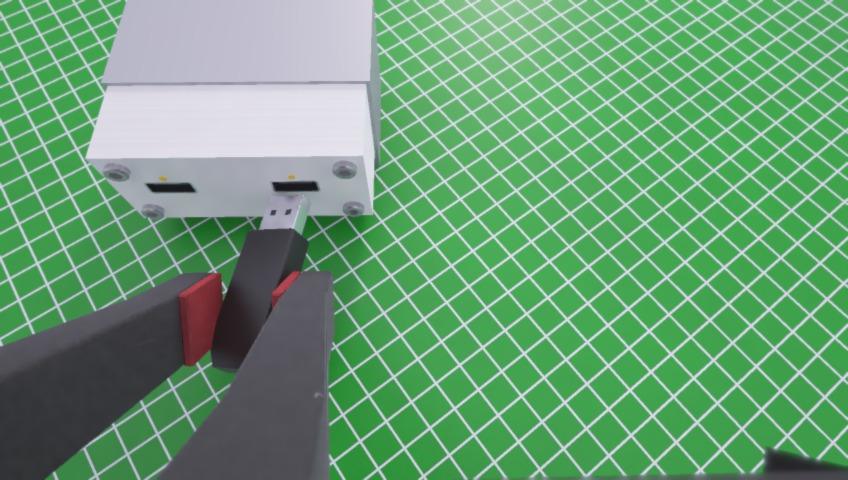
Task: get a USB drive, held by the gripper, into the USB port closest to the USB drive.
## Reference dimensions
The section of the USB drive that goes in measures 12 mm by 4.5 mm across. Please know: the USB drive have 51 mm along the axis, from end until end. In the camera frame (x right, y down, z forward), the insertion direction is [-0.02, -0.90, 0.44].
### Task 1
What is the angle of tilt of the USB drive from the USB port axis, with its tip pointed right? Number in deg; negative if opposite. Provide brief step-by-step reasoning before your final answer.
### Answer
Tip at (290, 199)
50 mm back along its center line: (236, 368)
If it were straight, that would be at (273, 371)
The difference has a component of 37.1 px left
At about 4.14 px/mm, that's 37.1 / 4.14 = 9.0 mm
Its tail end leans asin(9.0 / 50) = 10° that way, so its tip points right
Answer: +10
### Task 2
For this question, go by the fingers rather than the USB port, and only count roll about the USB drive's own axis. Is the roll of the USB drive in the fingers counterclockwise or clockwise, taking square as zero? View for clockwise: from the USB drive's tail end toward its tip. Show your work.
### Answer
Across its tip, its midline runs from (274, 200) to (307, 198)
Square in the fingers, that would run from (270, 196) to (310, 202)
So it's rolled about 22° counterclockwise
Answer: counterclockwise
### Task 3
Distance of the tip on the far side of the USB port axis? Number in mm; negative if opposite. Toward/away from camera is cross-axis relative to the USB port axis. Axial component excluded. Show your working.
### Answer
Tip at (290, 199), USB port at (295, 186)
Gap along the axis ≈ 2.4 mm
Pushed straight in, it lands at (291, 192)
Its miss has a component of 6.4 px away from the camera
Scale that way ≈ 1.72 px/mm
Offset = 6.4 / 1.72 = 3.7 mm
Answer: +3.7
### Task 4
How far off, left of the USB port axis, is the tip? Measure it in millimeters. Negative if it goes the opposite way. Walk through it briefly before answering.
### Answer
Tip at (290, 199), USB port at (295, 186)
Gap along the axis ≈ 2.4 mm
Pushed straight in, it lands at (291, 192)
Its miss has a component of 3.4 px left
Scale that way ≈ 3.53 px/mm
Offset = 3.4 / 3.53 = 1.0 mm
Answer: +1.0
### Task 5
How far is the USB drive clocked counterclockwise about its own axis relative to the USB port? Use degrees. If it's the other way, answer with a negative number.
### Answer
+22
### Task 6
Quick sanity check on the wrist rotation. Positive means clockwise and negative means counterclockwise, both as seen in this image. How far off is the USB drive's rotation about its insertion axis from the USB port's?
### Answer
-22°
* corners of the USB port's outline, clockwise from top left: (271, 182), (315, 181), (318, 190), (275, 191)
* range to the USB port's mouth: 16.0 cm
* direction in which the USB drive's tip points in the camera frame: [0.16, -0.88, 0.44]
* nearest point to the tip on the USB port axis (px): (294, 193)
